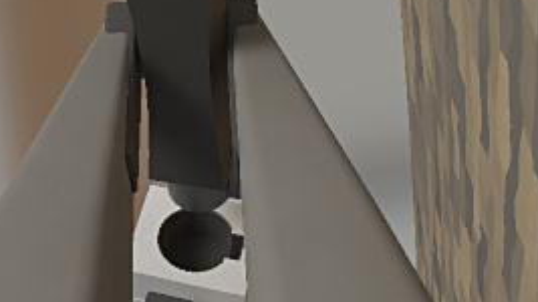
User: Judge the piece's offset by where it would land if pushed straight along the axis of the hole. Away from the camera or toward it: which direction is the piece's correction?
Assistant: Toward the camera.
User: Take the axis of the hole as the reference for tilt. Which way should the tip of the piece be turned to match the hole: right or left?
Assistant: Left
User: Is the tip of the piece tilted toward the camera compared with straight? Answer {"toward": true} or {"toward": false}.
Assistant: {"toward": true}
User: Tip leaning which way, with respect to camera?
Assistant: Toward the camera.
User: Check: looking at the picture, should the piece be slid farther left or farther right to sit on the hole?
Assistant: Farther left
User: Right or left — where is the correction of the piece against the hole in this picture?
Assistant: Left
